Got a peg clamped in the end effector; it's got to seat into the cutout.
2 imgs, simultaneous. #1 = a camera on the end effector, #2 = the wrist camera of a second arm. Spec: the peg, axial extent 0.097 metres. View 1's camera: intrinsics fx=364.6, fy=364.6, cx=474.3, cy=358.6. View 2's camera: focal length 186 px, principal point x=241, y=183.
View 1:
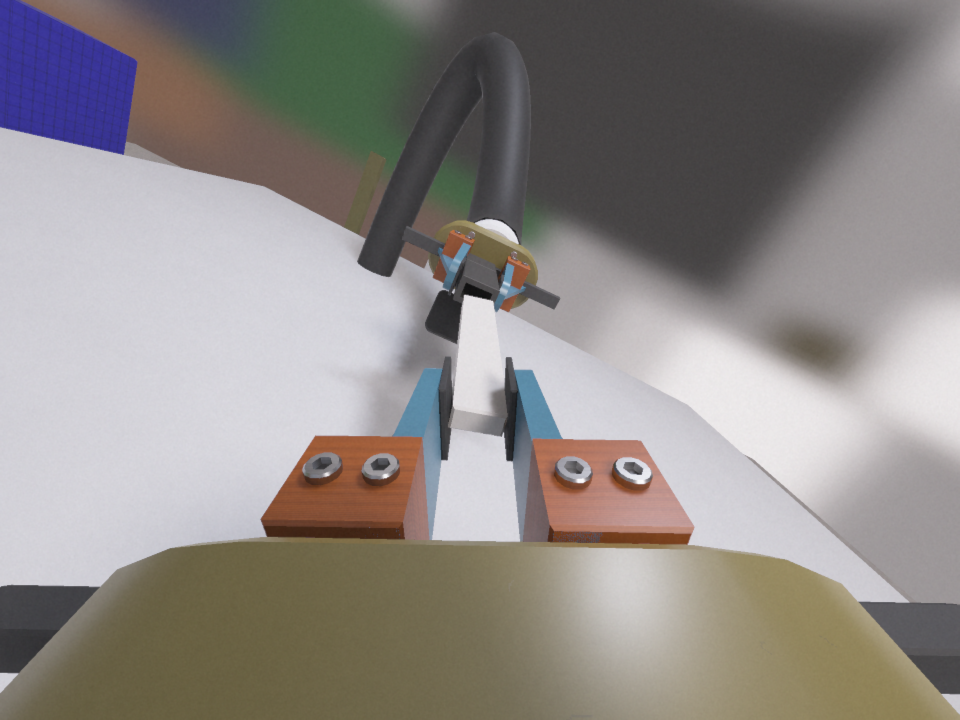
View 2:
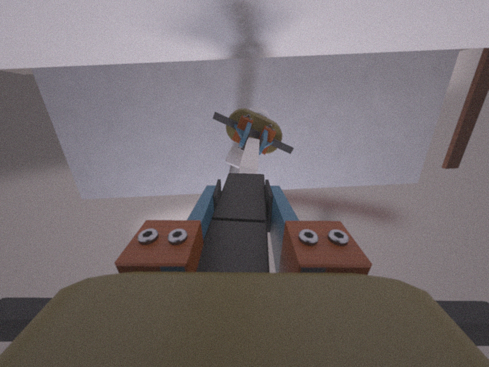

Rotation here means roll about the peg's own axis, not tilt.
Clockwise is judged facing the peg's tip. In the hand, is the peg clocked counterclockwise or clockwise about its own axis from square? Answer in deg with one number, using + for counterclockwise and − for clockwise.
+12
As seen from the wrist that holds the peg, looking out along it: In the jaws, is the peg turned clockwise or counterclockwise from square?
clockwise
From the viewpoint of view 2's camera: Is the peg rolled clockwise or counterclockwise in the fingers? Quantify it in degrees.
counterclockwise, 12°
